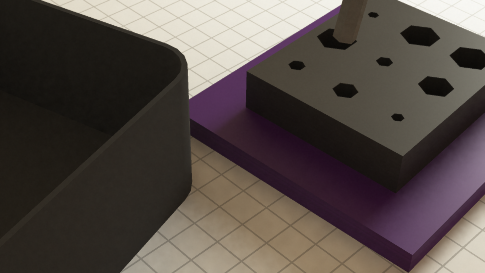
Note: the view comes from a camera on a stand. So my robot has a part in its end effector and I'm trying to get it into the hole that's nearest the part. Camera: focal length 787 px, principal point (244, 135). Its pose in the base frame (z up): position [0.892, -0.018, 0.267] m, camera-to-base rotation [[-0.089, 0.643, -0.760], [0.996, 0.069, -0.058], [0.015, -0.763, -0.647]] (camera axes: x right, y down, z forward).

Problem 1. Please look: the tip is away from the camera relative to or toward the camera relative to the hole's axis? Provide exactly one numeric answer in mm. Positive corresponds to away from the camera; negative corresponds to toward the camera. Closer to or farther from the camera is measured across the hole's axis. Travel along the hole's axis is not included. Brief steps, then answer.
Tip at (344, 37), hole at (345, 90)
Gap along the axis ≈ 33.6 mm
Pushed straight in, it lands at (337, 95)
Its miss has a component of 6.4 px toward the camera
Scale that way ≈ 1.23 px/mm
Offset = 6.4 / 1.23 = 5.2 mm
Final answer: -5.2
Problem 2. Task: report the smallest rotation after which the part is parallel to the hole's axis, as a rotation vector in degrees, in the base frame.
[8, 2, 0]
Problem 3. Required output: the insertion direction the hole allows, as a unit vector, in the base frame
[0.00, 0.00, -1.00]
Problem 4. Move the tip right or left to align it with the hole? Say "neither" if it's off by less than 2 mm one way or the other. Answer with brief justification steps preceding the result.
Tip at (344, 37), hole at (345, 90)
Gap along the axis ≈ 33.6 mm
Pushed straight in, it lands at (337, 95)
Its miss has a component of 6.9 px left
Scale that way ≈ 2.06 px/mm
Offset = 6.9 / 2.06 = 3.3 mm
Final answer: right
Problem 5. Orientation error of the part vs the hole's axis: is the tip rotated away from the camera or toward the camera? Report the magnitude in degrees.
toward, 3°
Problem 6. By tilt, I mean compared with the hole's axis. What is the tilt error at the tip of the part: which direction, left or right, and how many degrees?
Left, 8°
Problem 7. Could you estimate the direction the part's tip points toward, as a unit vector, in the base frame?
[0.04, -0.15, -0.99]
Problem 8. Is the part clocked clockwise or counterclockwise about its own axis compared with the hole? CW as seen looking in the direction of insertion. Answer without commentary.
counterclockwise
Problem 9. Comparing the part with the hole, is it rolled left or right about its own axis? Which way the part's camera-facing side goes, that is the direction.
right
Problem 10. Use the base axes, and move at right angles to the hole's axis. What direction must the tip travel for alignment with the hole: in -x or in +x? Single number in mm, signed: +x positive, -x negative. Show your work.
Move right ≈ 3.3 mm, along [0.08, 1.00, 0.00]
Move away from the camera ≈ 5.2 mm, along [-1.00, 0.08, 0.00]
x: 3.3 × 0.08 + 5.2 × -1.0 = -4.9 mm
Final answer: -4.9
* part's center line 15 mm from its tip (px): (352, 9)
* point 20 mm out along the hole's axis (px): (349, 56)
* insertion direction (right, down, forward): [-0.01, 0.76, 0.65]
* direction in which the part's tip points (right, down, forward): [-0.16, 0.77, 0.62]
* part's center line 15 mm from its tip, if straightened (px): (347, 9)
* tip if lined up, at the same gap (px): (352, 32)
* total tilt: 9°
